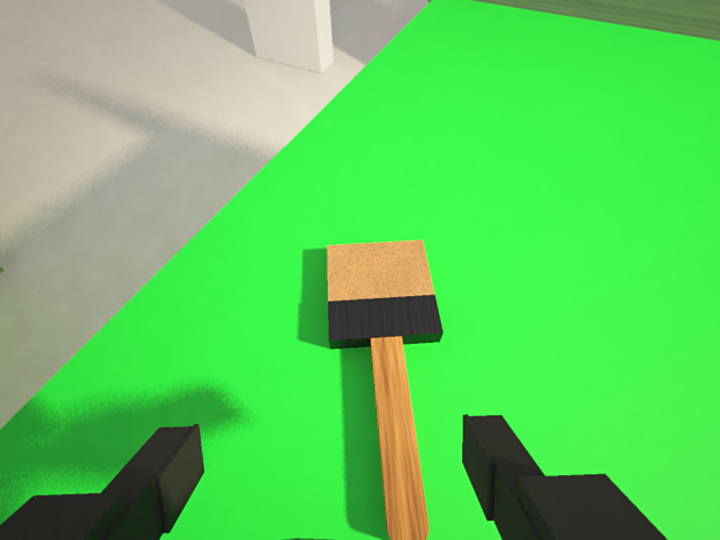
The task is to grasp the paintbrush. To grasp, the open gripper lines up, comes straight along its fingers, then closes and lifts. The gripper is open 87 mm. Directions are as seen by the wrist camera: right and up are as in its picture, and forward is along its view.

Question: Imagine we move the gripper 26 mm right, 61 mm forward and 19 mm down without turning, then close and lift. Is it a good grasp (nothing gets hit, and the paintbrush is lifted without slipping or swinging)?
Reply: Yes

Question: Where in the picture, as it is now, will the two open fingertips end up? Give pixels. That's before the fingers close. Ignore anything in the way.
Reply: (306, 425) and (479, 419)

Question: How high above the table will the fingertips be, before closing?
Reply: 11 mm

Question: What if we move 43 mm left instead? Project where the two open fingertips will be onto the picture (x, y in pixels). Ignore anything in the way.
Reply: (72, 447) and (332, 438)

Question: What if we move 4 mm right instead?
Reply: (214, 447) and (474, 438)
